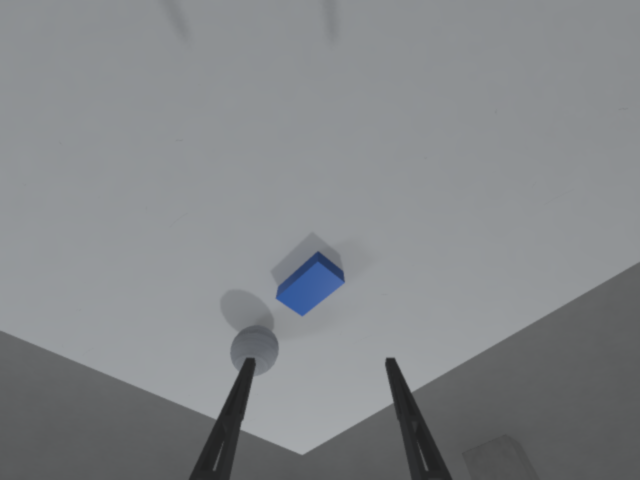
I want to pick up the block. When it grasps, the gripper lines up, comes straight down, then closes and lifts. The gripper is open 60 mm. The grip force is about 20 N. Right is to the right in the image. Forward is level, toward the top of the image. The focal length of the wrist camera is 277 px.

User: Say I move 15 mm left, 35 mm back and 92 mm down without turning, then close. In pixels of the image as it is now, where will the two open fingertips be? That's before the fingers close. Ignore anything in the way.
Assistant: (265, 289) and (338, 289)

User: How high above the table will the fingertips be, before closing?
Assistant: 6 mm

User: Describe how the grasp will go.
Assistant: It's held firmly, and lifts cleanly.
